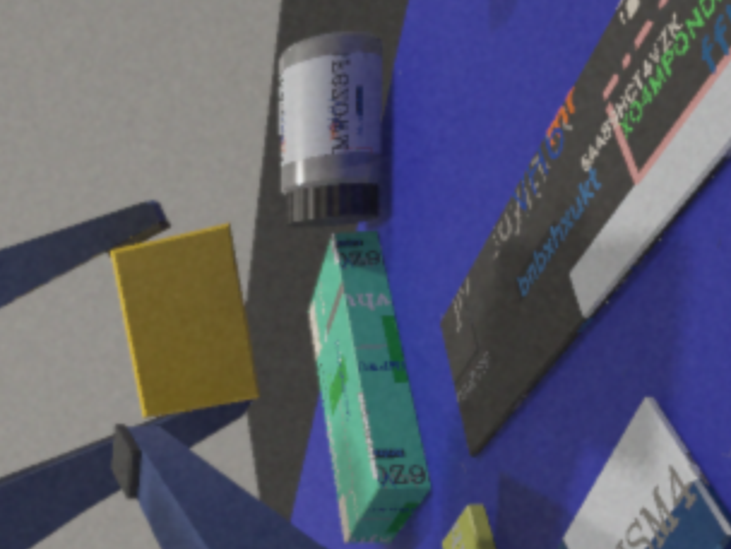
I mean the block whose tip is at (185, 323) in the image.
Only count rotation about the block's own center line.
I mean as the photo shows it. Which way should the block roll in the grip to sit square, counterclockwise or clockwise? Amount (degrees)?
14° counterclockwise
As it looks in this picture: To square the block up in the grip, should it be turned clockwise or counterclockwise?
counterclockwise
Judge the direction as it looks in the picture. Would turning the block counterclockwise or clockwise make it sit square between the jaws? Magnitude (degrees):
14° counterclockwise
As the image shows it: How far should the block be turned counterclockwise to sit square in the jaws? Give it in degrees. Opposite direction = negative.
14
